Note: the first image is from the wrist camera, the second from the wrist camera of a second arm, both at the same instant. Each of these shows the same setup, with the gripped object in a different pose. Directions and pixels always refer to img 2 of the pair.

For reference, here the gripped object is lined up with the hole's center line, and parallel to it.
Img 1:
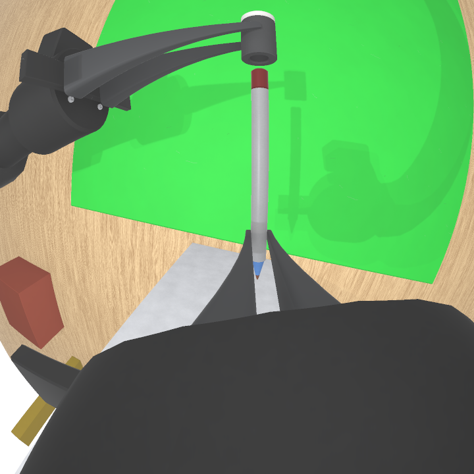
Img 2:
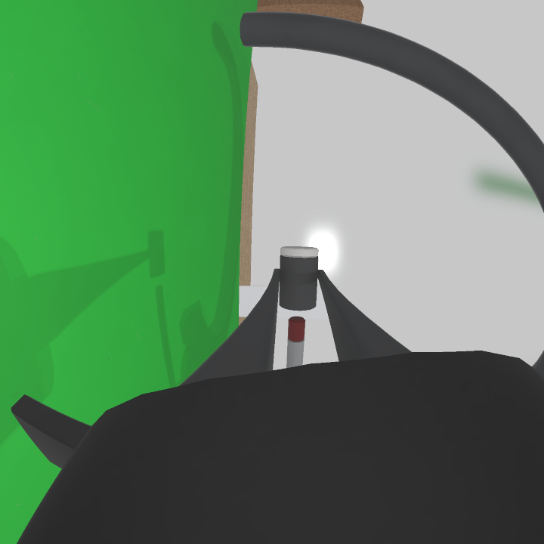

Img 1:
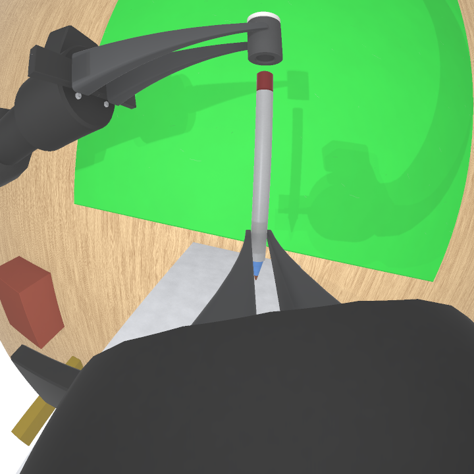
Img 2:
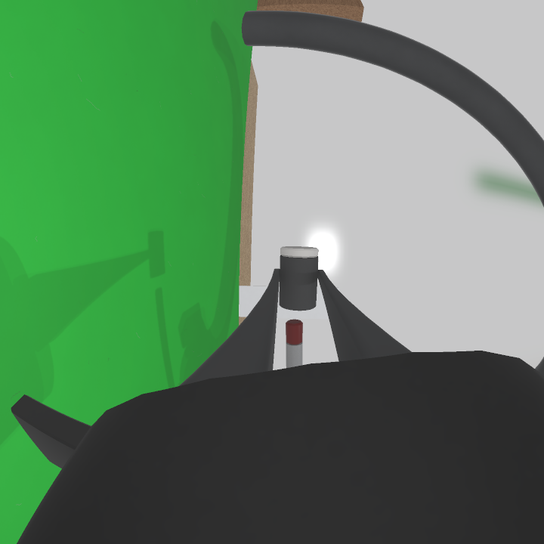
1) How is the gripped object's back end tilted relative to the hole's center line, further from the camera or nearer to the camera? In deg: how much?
2 degrees nearer
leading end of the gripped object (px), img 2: [294, 321]
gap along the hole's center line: 10 mm

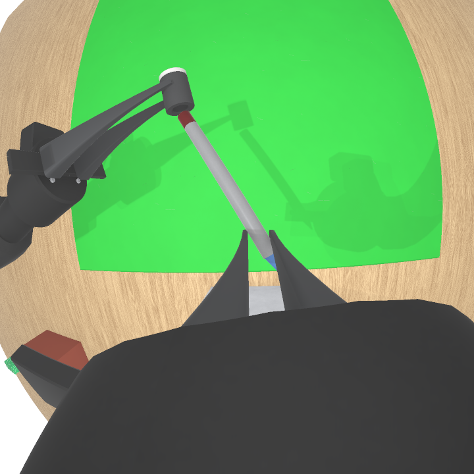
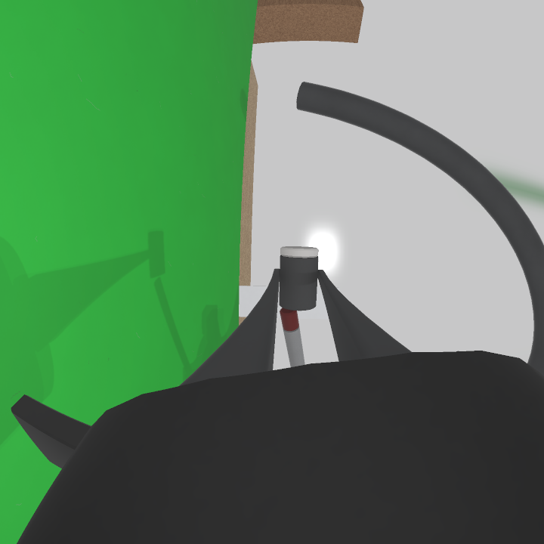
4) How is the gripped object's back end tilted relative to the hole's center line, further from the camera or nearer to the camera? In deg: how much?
17 degrees further
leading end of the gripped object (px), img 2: [287, 309]
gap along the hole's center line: 2 mm
